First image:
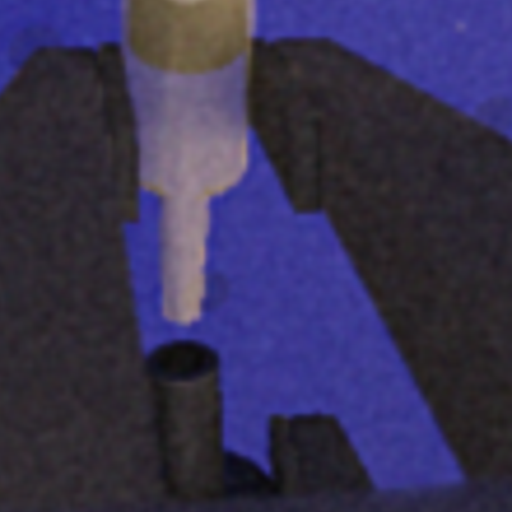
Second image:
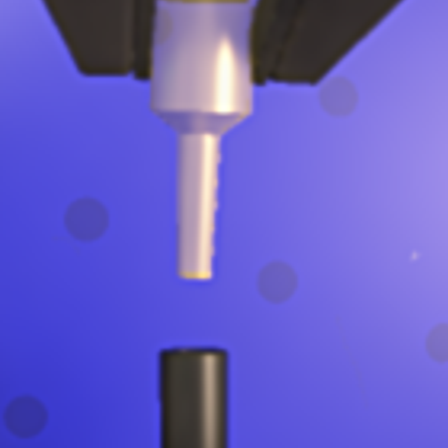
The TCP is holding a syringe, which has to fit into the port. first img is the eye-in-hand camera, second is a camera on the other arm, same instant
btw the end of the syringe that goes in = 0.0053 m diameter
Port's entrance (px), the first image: [182, 360]
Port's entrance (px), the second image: [193, 349]
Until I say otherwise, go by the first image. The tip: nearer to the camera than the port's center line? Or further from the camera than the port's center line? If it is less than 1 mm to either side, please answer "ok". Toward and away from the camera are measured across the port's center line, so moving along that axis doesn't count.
Nearer
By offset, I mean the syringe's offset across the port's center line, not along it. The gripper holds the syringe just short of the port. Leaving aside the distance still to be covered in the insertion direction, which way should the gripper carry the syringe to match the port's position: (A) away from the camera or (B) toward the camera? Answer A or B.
A
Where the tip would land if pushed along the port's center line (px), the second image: [194, 351]
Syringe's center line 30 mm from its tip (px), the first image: [185, 90]
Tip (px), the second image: [194, 275]
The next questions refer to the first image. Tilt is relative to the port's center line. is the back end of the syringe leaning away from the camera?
no
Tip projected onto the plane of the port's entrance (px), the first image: [184, 380]
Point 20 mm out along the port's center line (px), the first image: [175, 215]
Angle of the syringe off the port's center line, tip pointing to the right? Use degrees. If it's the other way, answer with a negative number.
-2.7
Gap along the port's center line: 9.9 mm
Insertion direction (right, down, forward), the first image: [0.07, 0.90, 0.42]
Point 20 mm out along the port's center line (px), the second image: [191, 200]
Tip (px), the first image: [181, 309]
